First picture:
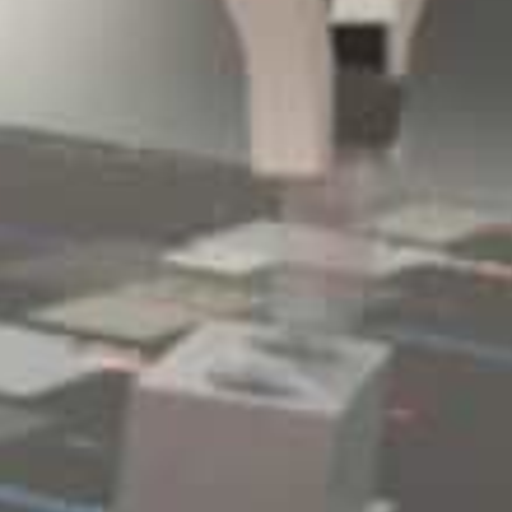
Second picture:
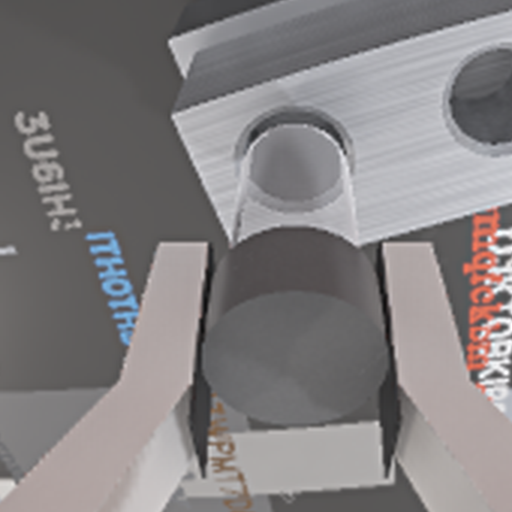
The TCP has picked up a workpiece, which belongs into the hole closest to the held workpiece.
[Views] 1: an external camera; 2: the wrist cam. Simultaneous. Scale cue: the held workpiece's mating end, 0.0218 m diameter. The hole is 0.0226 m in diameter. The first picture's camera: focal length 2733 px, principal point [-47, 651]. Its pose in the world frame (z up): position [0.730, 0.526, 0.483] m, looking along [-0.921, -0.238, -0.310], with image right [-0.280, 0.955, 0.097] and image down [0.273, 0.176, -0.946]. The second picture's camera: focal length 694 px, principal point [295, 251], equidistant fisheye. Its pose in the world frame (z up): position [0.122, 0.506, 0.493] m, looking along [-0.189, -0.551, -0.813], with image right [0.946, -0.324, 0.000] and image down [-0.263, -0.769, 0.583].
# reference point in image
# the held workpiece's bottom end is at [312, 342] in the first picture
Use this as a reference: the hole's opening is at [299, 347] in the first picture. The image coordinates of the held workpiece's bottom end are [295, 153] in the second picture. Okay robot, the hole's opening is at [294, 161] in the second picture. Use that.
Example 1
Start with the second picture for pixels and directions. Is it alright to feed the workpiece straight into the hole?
Not yet. Move the workpiece 3.1 mm farther from the camera. Then push it straight in.
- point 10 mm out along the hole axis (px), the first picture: [305, 305]
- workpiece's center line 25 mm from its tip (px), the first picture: [327, 236]
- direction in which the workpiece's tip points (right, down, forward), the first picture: [-0.10, 0.95, 0.31]
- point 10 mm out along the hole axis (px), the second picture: [294, 185]
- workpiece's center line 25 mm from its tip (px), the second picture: [295, 217]
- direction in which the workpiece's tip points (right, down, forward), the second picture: [0.00, -0.58, 0.81]
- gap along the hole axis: 1.9 mm
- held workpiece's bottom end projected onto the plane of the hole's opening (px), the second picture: [295, 149]
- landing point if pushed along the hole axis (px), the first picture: [311, 350]
